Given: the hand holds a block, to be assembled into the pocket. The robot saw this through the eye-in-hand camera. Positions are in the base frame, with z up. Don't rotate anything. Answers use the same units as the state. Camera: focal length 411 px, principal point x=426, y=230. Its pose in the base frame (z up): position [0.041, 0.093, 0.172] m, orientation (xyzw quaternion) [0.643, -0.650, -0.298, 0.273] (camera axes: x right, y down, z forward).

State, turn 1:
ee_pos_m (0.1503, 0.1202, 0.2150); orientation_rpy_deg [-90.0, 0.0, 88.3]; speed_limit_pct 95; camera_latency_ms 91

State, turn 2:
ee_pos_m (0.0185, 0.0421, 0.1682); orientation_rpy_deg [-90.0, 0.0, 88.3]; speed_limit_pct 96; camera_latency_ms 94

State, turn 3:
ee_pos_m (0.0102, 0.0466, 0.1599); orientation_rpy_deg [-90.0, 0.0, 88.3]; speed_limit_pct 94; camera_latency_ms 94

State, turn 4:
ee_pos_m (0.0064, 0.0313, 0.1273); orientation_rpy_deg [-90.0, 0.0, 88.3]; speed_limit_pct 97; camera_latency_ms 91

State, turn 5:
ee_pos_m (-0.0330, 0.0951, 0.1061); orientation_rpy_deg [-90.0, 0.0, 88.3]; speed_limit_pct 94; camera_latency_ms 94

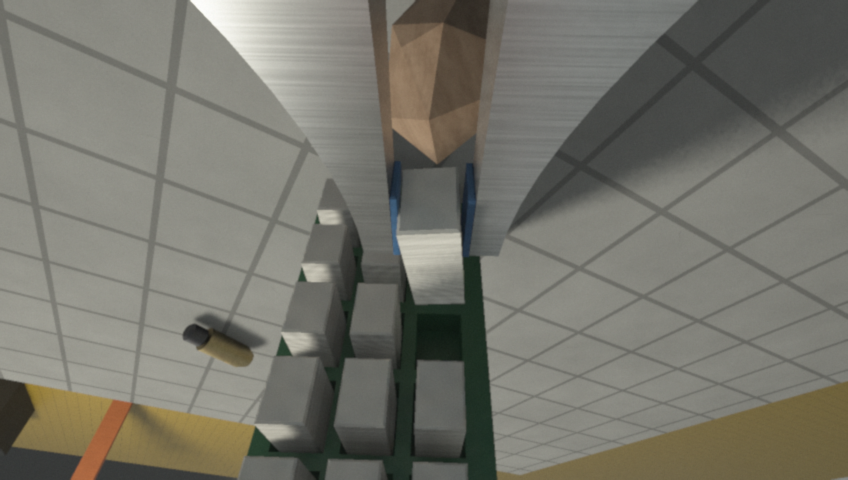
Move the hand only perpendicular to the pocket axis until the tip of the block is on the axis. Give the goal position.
(-0.0330, 0.0943, 0.1068)

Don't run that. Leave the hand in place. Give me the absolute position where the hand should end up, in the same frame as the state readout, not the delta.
(-0.0330, 0.0951, 0.1061)

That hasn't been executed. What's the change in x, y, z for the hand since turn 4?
(-0.0394, 0.0638, -0.0212)
